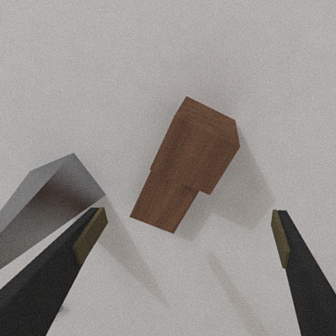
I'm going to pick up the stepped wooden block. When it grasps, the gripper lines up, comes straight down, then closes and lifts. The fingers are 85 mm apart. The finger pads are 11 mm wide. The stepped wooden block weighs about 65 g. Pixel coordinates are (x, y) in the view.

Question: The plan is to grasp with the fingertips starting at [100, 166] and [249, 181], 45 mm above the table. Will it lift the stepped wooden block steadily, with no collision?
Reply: No
